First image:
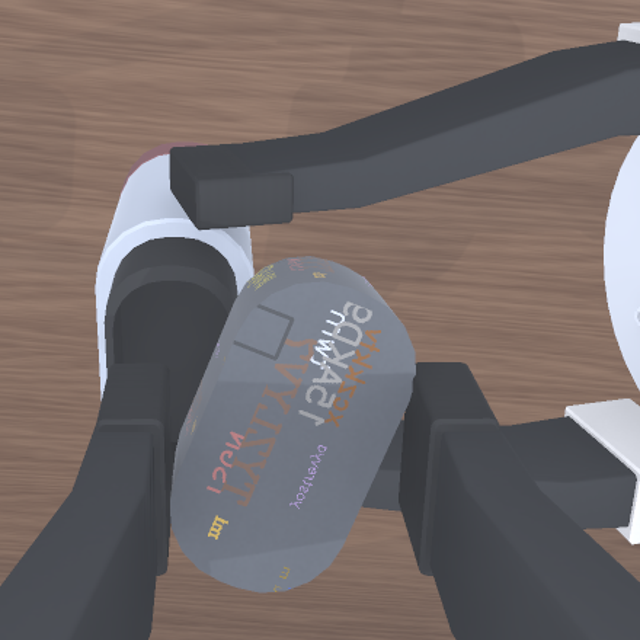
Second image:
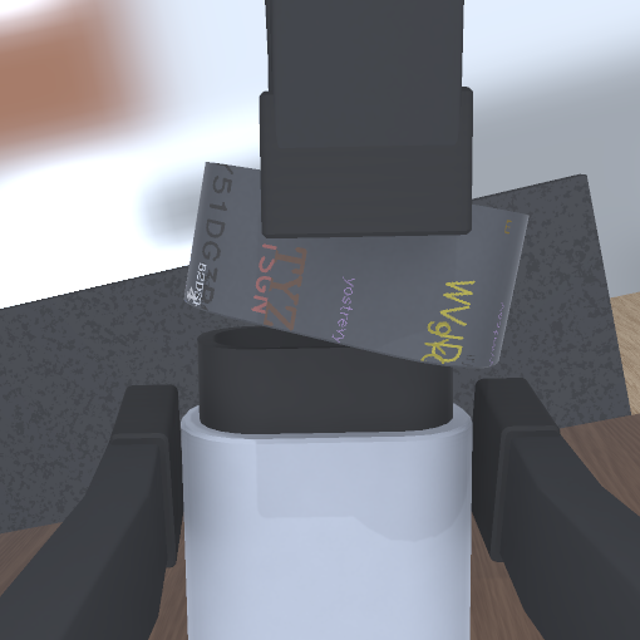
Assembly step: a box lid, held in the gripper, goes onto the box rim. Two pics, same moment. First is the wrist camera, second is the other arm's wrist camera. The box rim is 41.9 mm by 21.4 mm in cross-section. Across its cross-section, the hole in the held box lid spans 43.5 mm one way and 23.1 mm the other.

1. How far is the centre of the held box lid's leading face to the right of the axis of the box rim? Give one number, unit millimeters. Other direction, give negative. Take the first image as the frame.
+17.4
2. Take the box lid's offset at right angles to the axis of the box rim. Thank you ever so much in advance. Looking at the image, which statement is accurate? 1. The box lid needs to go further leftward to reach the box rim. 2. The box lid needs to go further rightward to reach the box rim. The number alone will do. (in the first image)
1
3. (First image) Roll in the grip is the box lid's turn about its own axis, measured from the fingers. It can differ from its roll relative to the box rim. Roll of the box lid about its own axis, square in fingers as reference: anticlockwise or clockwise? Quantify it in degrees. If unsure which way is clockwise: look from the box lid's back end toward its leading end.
clockwise, 22 degrees
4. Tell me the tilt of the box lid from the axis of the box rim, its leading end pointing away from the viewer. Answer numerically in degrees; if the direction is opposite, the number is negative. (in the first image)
+11
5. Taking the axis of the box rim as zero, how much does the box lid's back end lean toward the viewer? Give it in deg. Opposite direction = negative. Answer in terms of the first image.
+11
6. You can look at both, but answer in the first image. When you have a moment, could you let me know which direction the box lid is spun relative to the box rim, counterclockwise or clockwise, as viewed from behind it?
Clockwise
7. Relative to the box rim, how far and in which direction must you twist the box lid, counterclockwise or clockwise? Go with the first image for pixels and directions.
Twist it 22° counterclockwise.
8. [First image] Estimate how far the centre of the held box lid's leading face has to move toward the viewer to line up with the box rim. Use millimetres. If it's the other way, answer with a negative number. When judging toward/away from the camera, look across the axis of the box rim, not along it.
-0.1
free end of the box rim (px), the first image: [173, 385]
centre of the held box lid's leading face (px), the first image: [281, 395]
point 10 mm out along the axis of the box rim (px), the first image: [170, 416]
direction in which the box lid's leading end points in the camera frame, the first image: [0.01, -0.17, 0.99]
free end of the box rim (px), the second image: [323, 335]
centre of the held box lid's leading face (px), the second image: [335, 327]
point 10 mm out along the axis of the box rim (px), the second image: [323, 275]
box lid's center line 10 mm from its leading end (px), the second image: [348, 259]
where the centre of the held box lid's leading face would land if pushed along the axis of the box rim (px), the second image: [335, 356]
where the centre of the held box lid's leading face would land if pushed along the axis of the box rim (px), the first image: [279, 382]
